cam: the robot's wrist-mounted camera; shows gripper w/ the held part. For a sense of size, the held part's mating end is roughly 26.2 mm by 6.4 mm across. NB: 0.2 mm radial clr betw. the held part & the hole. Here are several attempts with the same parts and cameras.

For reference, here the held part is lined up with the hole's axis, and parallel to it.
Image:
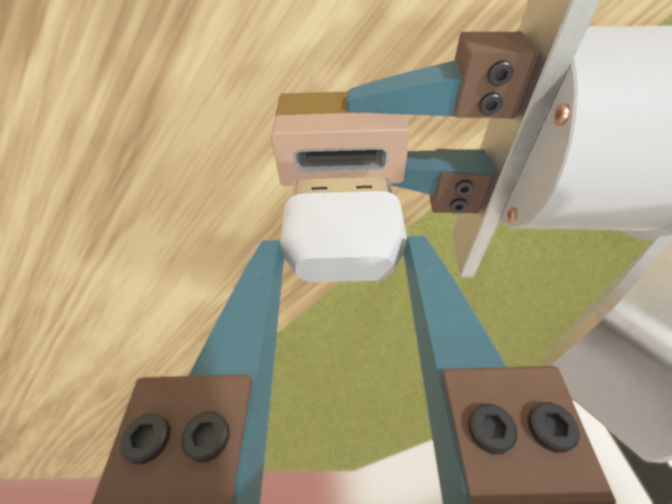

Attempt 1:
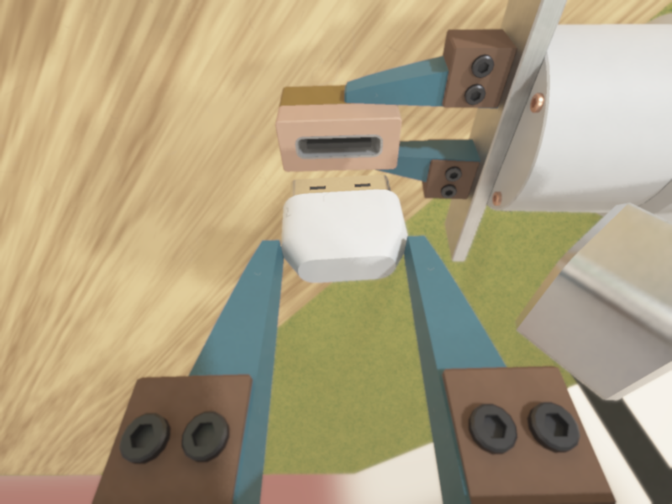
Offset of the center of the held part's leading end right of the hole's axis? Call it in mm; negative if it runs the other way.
-0.2

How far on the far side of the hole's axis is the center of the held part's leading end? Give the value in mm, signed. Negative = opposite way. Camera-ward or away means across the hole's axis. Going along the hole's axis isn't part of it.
-3.1

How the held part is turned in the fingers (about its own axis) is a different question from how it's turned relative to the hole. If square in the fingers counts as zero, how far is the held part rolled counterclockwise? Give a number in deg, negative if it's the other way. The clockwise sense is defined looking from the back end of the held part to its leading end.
0.0

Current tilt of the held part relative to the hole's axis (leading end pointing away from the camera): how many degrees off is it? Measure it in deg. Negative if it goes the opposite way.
-1.6

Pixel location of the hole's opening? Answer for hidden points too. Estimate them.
(339, 147)

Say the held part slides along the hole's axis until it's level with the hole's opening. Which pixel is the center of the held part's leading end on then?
(338, 138)

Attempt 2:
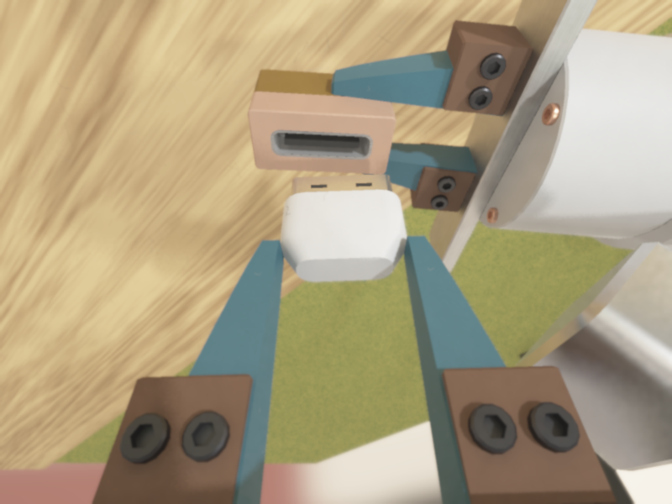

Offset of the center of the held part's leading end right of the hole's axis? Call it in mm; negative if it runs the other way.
5.2

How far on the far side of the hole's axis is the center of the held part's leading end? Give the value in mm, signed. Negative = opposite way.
5.0

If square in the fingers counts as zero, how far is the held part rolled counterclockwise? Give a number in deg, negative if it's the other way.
0.0

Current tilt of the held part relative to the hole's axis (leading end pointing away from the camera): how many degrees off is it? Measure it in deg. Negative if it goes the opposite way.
-1.3

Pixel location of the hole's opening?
(322, 145)

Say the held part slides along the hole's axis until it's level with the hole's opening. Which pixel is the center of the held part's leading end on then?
(340, 160)

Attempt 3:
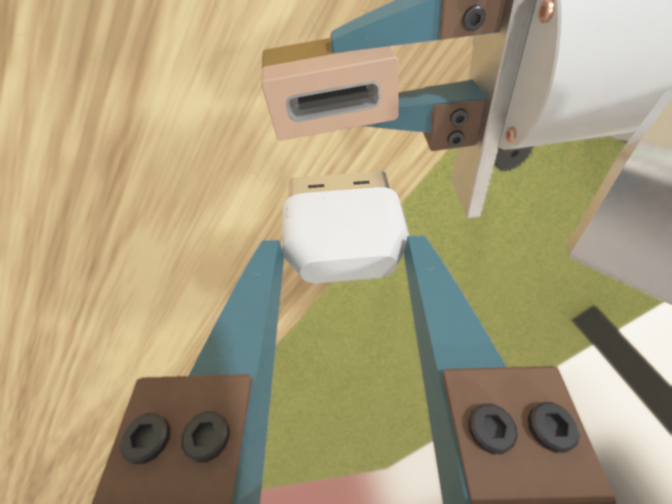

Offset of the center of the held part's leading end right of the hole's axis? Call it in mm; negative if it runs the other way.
-4.2

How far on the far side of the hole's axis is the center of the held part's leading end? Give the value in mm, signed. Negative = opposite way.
9.6

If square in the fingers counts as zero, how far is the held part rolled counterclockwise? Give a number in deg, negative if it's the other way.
-0.4

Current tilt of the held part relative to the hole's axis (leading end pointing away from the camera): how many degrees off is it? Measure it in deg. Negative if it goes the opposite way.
-4.0

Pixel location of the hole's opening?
(334, 102)

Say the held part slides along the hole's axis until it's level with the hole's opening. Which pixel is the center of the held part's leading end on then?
(327, 134)

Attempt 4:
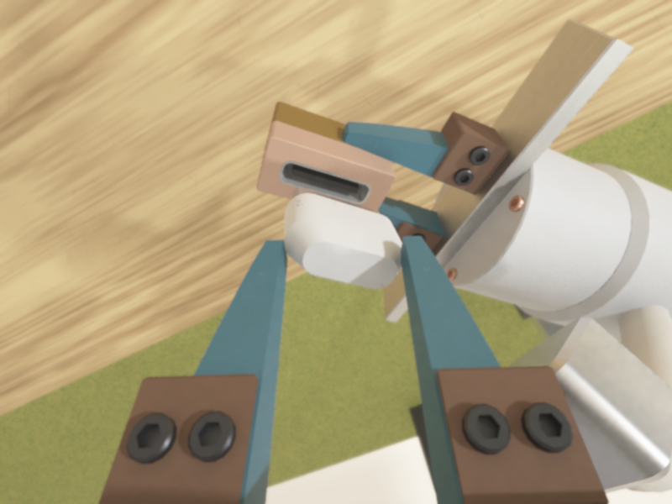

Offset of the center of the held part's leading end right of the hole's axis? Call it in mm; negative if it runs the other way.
2.6

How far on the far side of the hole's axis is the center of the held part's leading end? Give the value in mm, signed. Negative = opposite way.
1.7

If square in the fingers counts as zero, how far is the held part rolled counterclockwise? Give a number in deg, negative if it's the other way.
-23.2

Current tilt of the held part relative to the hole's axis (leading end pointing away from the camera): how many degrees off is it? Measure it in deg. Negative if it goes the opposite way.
12.1

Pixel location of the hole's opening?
(326, 183)

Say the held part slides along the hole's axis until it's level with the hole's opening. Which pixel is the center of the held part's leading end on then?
(335, 187)

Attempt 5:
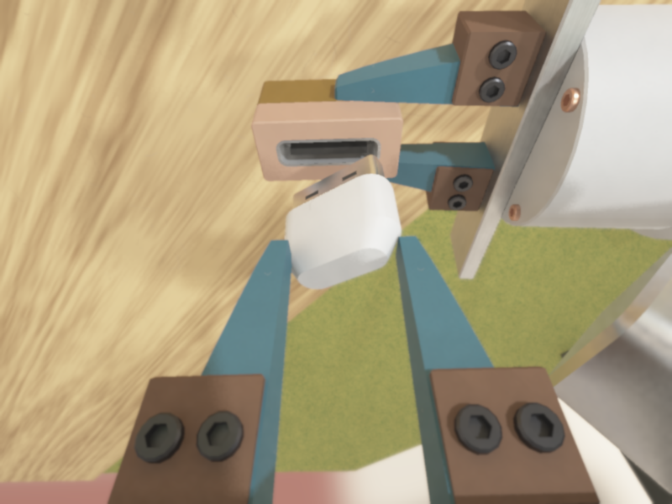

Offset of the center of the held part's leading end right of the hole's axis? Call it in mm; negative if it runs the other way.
2.0

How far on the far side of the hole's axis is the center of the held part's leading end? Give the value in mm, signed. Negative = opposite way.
4.6

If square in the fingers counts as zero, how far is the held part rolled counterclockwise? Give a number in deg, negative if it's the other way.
30.8

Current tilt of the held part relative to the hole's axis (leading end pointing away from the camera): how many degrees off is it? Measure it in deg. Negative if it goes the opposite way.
-3.9

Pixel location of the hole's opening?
(328, 152)

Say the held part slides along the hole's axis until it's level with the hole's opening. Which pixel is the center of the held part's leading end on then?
(335, 166)

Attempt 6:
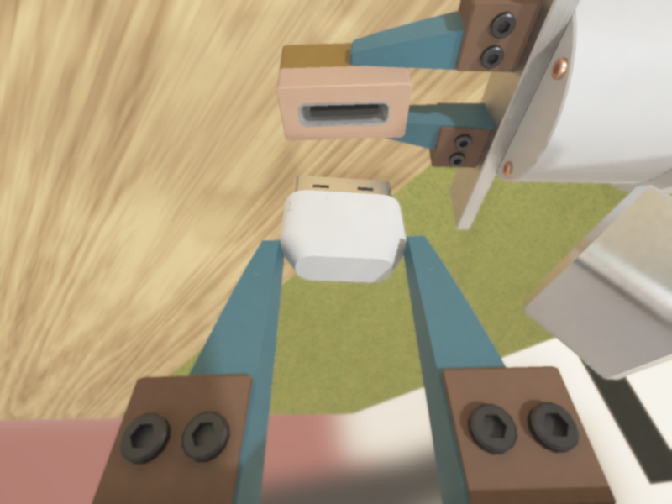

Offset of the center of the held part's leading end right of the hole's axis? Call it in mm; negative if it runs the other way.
-1.6

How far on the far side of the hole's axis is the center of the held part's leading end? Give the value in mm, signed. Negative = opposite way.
4.1

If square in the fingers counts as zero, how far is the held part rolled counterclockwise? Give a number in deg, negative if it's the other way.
-6.6

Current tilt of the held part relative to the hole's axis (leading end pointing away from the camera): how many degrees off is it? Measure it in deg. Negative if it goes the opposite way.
7.1

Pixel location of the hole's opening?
(344, 114)

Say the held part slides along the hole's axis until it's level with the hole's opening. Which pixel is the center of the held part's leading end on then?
(339, 126)

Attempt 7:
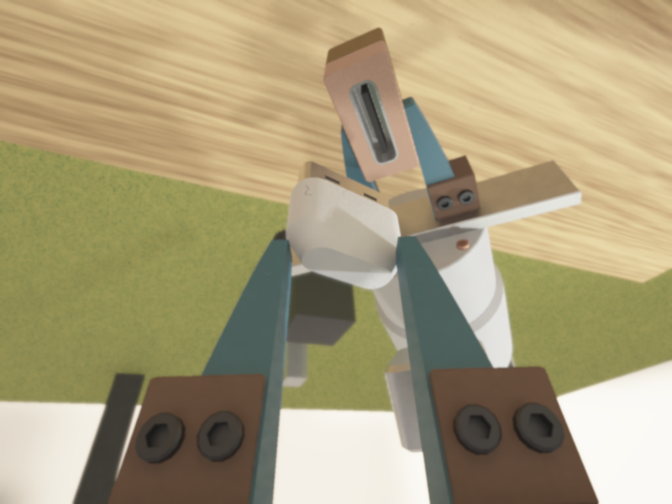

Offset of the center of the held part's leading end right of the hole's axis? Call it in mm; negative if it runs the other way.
-9.3

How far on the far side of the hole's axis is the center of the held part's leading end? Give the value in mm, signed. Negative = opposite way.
4.9

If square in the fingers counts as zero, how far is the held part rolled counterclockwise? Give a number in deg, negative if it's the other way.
-31.9

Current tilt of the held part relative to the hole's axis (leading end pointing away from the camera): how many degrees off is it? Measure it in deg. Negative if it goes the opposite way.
-3.6

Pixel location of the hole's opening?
(375, 126)

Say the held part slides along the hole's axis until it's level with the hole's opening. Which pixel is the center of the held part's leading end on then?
(346, 141)
